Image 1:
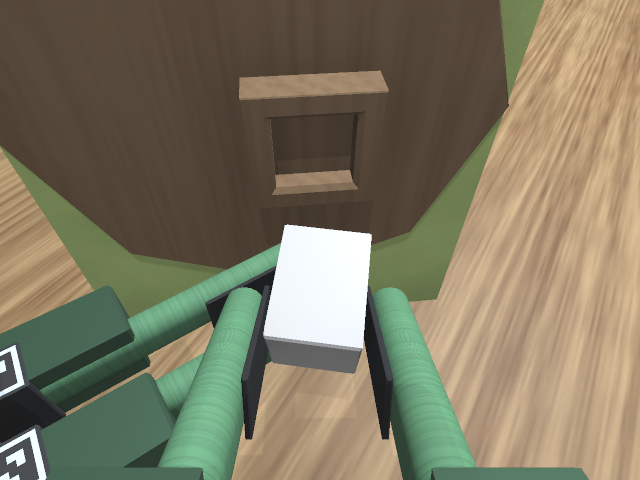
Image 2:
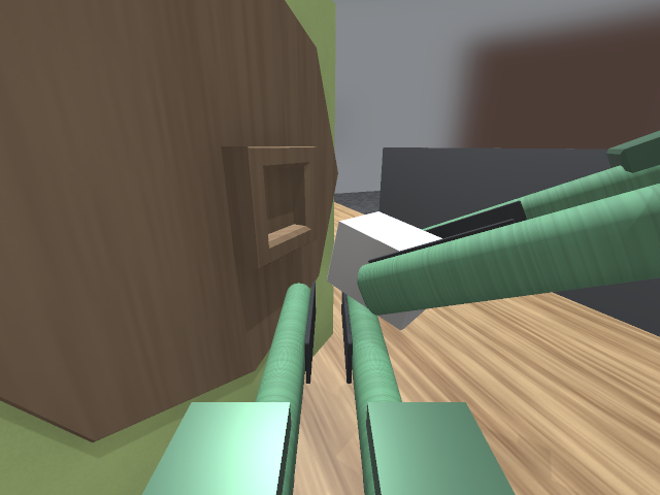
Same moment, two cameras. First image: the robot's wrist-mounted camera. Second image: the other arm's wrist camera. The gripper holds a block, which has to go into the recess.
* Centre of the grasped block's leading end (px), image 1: (327, 249)
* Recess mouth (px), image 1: (315, 156)
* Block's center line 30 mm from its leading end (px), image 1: (315, 339)
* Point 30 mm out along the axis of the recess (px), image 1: (325, 217)
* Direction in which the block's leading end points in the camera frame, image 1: [0.13, -0.85, 0.51]
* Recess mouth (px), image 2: (290, 202)
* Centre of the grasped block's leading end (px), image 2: (352, 244)
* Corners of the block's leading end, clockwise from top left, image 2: (338, 221), (376, 212), (362, 262), (327, 278)
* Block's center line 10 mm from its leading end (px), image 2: (371, 255)
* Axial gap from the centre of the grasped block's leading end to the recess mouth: 29.5 mm
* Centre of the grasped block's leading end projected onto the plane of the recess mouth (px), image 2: (293, 234)
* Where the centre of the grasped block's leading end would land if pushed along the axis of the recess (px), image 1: (317, 189)
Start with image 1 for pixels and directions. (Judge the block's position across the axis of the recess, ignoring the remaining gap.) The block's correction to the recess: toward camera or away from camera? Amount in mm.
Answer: Toward camera, 14.9 mm.
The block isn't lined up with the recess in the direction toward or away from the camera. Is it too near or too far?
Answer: Too far
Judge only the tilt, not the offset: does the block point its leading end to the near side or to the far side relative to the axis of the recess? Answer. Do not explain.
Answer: Near side
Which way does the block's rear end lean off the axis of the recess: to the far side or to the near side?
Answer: Far side
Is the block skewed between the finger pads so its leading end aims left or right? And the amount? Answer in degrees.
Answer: Right, 8 degrees
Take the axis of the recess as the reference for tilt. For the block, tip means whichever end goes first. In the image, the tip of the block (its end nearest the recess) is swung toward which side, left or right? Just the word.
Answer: right
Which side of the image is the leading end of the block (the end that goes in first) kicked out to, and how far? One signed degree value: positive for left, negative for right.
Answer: -15°
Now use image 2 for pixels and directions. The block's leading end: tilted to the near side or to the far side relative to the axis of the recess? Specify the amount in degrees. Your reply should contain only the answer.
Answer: Far side, 10 degrees
